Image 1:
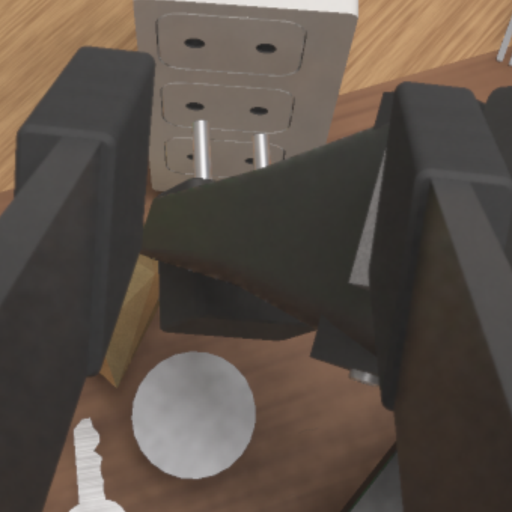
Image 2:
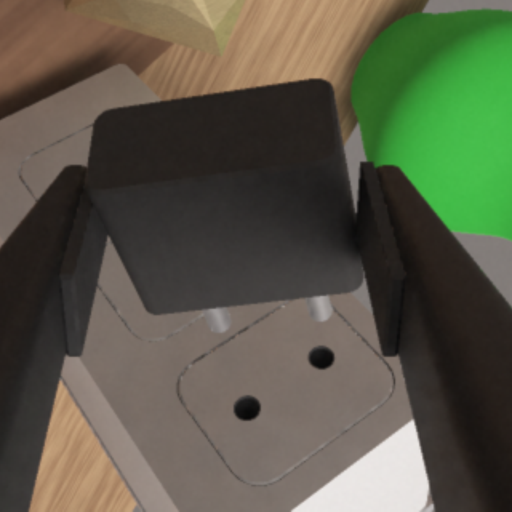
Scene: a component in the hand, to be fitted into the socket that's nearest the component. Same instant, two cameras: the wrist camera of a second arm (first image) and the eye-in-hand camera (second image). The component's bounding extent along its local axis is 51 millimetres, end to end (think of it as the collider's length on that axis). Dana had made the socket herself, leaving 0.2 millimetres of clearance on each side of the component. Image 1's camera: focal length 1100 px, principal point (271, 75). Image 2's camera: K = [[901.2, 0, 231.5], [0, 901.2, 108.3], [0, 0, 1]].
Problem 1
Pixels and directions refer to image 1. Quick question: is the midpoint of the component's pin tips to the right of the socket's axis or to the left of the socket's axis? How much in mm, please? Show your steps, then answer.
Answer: Leading end at (231, 128), socket at (230, 45)
Gap along the axis ≈ 23.6 mm
Pushed straight in, it lands at (237, 47)
Its miss has a component of 6.7 px to the right
Scale that way ≈ 3.77 px/mm
Offset = 6.7 / 3.77 = 1.8 mm
Final answer: 1.8 mm right
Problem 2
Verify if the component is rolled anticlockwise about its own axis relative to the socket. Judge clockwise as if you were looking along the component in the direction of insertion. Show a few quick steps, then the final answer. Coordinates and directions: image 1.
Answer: Across its leading end, its midline runs from (193, 120) to (266, 136)
Matched to the socket, that would run from (185, 130) to (276, 126)
So it's rolled about 35° clockwise
Final answer: No
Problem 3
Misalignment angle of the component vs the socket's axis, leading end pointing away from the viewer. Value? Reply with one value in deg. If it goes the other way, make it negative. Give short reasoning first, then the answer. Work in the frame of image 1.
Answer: Leading end at (231, 128)
50 mm back along its center line: (242, 324)
If it were straight, that would be at (216, 322)
The difference has a component of 2.3 px away from the viewer
At about 1.06 px/mm, that's 2.3 / 1.06 = 2.2 mm
Its tail end leans asin(2.2 / 50) = 3° that way, so its leading end points toward the viewer
Final answer: -3
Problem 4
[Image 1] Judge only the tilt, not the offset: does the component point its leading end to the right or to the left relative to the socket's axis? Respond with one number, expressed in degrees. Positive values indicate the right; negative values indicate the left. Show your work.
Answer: Leading end at (231, 128)
50 mm back along its center line: (242, 324)
If it were straight, that would be at (216, 322)
The difference has a component of 25.8 px to the right
At about 4.23 px/mm, that's 25.8 / 4.23 = 6.1 mm
Its tail end leans asin(6.1 / 50) = 7° that way, so its leading end points to the left
Final answer: -7
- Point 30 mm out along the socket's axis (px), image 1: (222, 150)
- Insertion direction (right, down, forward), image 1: [0.05, -0.89, 0.45]
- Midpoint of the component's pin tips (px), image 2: (270, 318)
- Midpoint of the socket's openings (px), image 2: (284, 382)
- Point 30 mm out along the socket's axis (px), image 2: (278, 295)
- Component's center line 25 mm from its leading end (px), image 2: (244, 238)
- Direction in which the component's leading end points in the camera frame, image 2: [0.20, 0.70, 0.69]
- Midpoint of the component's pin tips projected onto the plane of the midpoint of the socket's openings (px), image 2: (275, 384)
